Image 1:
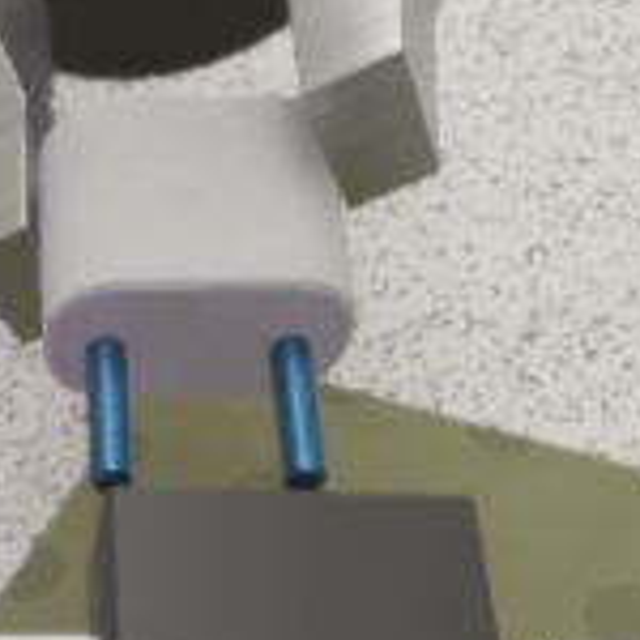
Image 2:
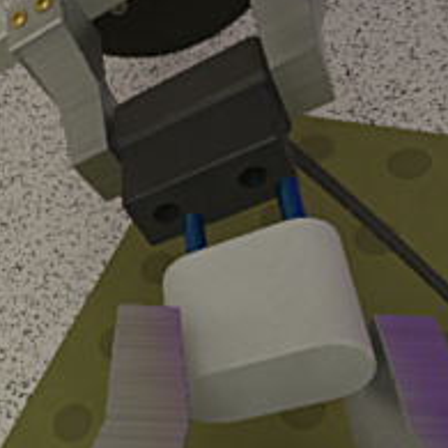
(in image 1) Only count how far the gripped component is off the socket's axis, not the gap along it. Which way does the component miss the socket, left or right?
left

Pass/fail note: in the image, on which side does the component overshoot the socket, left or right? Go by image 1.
Left

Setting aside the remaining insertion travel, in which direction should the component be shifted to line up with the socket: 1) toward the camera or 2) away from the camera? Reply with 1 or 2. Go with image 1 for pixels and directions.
2

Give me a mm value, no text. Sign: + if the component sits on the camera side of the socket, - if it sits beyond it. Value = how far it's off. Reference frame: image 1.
2.0

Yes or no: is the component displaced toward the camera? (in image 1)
Yes
